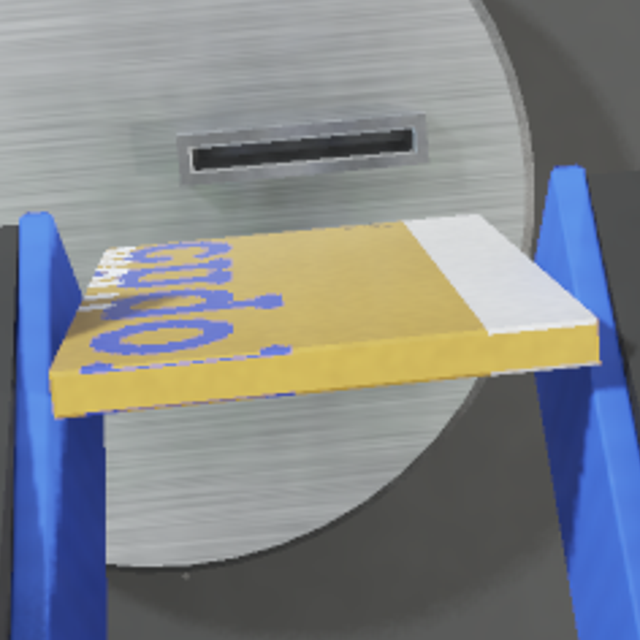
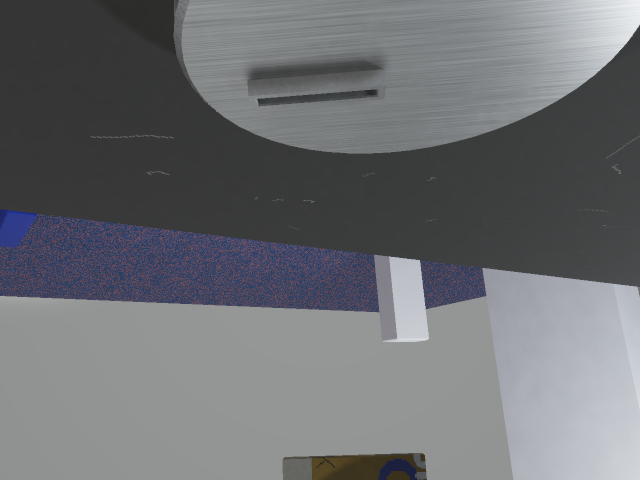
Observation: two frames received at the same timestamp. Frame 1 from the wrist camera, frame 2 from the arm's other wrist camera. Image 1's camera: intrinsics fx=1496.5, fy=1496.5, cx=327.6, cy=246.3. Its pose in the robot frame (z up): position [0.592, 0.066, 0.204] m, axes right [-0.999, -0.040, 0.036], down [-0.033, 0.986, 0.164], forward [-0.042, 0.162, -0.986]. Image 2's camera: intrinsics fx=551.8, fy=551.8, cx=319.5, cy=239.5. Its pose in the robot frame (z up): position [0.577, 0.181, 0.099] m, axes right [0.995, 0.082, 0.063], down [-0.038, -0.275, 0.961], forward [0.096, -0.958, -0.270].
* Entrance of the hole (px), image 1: [303, 150]
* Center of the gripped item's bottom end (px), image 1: [294, 247]
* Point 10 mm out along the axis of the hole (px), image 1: [305, 159]
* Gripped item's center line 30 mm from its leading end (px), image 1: [325, 358]
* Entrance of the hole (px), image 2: [317, 97]
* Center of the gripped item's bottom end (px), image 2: [353, 455]
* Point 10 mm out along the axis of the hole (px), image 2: [320, 142]
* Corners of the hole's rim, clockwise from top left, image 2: [256, 99], [377, 89], [377, 96], [258, 105]
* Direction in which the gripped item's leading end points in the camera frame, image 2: [-0.03, -0.96, 0.27]
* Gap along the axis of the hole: 68 mm
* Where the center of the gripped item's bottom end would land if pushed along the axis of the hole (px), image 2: [326, 99]
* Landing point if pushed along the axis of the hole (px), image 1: [285, 144]

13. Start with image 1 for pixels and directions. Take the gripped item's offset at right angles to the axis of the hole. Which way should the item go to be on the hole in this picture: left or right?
right

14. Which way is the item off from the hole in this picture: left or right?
left

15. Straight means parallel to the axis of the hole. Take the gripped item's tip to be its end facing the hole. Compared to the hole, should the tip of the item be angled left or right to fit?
Right.

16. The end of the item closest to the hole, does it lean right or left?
It leans left.

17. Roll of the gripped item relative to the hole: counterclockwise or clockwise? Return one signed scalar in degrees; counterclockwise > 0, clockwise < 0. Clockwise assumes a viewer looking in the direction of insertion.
-0.2
